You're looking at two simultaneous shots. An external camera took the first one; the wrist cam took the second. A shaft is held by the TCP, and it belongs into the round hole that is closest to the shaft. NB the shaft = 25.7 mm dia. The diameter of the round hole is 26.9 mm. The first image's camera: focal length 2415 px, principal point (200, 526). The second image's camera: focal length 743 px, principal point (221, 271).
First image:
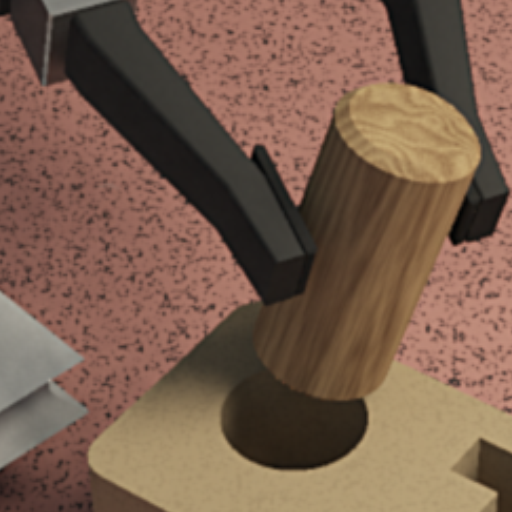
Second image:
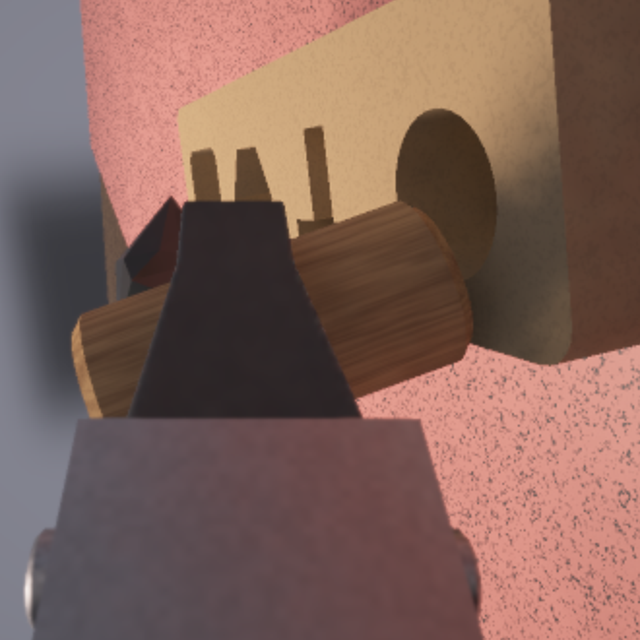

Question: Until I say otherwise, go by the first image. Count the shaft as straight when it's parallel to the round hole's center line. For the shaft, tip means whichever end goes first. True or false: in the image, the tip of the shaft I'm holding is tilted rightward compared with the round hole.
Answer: False

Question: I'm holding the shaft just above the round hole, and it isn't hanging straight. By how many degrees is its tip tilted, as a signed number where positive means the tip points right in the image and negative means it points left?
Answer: -17°

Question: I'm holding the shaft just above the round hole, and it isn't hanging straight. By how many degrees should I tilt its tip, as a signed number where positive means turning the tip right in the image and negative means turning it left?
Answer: 17°

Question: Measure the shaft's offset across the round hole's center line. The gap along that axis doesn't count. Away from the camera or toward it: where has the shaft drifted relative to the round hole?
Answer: Away from it

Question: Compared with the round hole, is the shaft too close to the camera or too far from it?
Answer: Too far

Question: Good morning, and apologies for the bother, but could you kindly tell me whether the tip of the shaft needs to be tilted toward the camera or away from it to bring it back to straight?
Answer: Away

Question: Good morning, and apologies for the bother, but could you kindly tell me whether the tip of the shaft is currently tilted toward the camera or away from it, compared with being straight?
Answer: Toward

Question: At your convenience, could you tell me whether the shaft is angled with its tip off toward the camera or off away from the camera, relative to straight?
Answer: Toward

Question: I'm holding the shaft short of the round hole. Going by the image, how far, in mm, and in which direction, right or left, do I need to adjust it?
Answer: 4.2 mm, left
